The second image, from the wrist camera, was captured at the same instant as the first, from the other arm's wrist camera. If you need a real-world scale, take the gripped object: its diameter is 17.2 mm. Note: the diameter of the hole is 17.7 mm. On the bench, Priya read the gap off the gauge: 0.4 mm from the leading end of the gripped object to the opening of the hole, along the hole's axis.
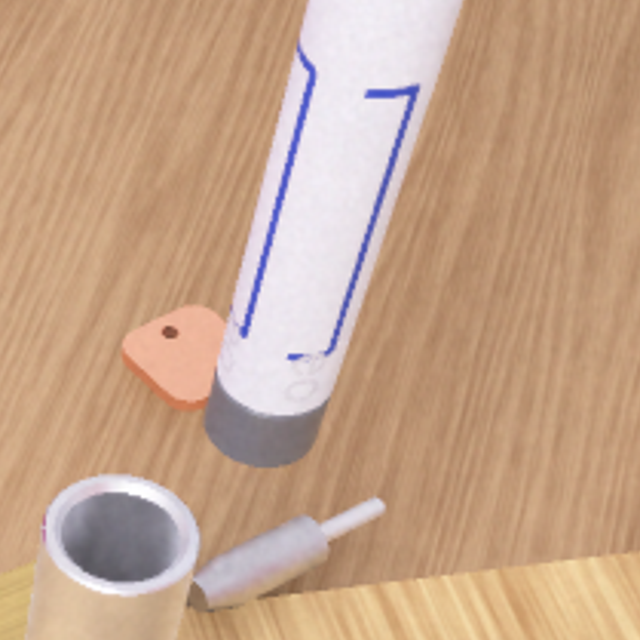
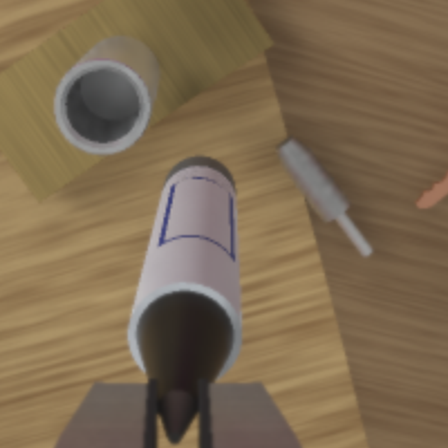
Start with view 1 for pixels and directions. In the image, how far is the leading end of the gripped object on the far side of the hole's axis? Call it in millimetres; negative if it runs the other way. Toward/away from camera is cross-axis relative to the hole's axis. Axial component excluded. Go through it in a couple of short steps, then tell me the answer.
Leading end at x=259, y=429, hole at x=121, y=531
Gap along the axis ≈ 0.4 mm
Pushed straight in, it lands at x=258, y=431
Its miss has a component of 126.8 px further from the camera
Scale that way ≈ 4.87 px/mm
Offset = 126.8 / 4.87 = 26.0 mm
=> 26.0

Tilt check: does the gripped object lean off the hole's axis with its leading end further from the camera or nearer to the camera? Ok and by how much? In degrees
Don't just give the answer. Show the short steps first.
Leading end at x=259, y=429
50 mm back along its center line: x=335, y=169
If it were straight, that would be at x=335, y=161
The difference has a component of 7.3 px nearer to the camera
At about 4.83 px/mm, that's 7.3 / 4.83 = 1.5 mm
Its back end leans asin(1.5 / 50) = 2° that way, so its leading end points further from the camera
=> Further, 2°

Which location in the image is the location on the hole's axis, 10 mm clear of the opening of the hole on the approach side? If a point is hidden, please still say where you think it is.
x=131, y=485

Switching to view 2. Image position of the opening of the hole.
x=102, y=107

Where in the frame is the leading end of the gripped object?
x=199, y=190

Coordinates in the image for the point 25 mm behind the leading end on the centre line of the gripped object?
x=197, y=217

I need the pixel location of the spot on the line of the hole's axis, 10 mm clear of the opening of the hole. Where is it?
x=98, y=114

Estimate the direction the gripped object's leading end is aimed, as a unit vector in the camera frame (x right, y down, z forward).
[0.05, -0.32, 0.95]

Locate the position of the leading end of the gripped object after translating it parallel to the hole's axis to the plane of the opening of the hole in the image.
x=199, y=189
